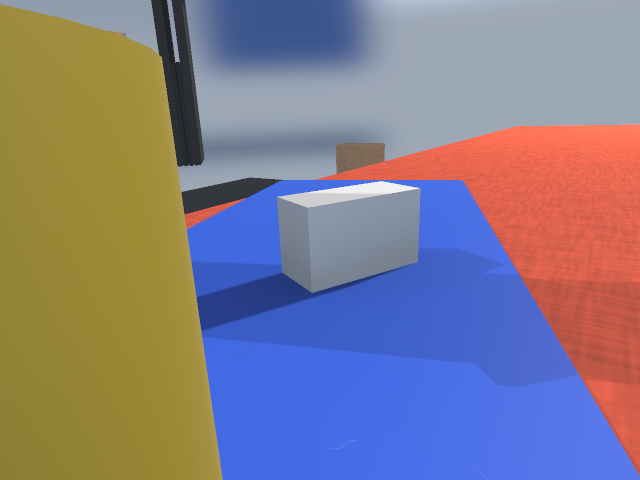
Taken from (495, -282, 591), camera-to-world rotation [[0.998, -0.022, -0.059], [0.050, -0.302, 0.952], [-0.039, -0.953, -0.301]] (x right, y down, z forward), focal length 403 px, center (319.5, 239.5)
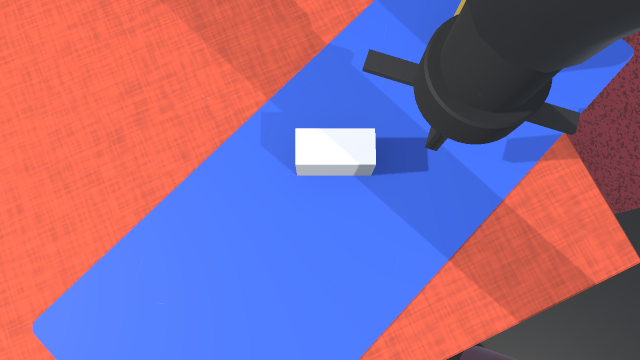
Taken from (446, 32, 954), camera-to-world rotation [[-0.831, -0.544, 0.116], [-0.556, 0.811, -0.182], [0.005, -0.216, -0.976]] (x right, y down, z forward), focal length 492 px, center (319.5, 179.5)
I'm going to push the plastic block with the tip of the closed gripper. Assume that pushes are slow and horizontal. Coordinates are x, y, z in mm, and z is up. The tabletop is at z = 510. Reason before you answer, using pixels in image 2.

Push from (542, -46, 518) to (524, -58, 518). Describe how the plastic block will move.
Center of mass: (334, 152)
Path: (277, 156) to (301, 156)
The line of the push goes through the center of mass.
That leaves almost no lever to turn it.
Answer: It slides along with almost no turn.
